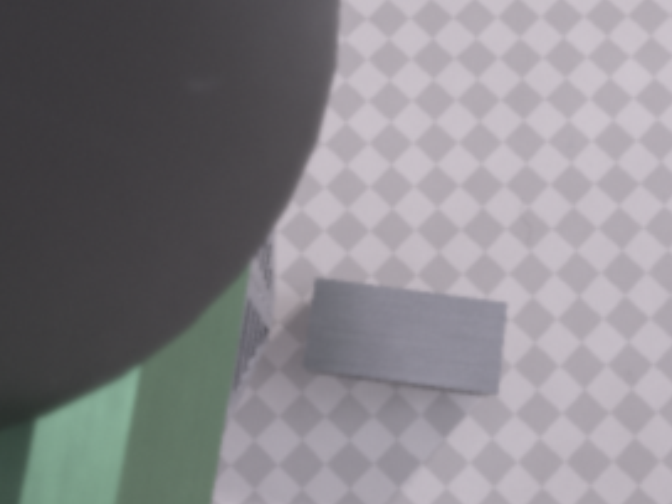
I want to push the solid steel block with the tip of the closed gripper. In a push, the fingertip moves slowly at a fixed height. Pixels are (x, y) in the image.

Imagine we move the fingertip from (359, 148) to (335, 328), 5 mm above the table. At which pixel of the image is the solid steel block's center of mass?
(402, 339)

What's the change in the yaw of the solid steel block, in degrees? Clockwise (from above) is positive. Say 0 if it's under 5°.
-38
